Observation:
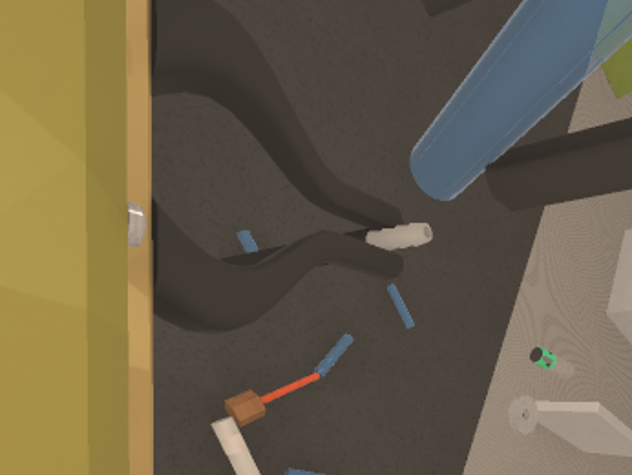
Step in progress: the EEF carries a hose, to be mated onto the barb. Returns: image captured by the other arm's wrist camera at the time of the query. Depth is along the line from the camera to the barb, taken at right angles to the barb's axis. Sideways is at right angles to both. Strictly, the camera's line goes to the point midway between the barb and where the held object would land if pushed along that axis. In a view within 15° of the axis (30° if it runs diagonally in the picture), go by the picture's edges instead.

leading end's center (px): (436, 172)
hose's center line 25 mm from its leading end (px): (559, 36)
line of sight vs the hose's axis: 39°
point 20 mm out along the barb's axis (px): (508, 217)
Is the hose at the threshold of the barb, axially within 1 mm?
no
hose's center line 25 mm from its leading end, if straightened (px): (623, 124)
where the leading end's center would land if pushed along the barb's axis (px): (318, 202)
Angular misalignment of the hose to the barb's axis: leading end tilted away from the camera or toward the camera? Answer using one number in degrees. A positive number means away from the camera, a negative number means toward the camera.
27
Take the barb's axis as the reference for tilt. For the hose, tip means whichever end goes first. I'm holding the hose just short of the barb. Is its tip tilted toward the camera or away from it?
Away from the camera.
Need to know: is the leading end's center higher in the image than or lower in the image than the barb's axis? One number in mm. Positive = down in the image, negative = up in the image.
-8.7
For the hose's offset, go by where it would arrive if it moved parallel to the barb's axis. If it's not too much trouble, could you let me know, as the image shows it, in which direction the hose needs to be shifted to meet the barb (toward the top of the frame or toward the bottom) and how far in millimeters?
Toward the bottom of the frame, 8.7 mm
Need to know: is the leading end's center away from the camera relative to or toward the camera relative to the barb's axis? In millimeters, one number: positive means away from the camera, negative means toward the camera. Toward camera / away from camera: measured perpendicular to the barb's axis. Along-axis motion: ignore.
-29.0
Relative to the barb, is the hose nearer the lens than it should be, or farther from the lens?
Nearer
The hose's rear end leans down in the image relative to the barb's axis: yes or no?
no
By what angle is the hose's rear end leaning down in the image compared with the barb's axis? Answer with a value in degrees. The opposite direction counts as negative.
-16
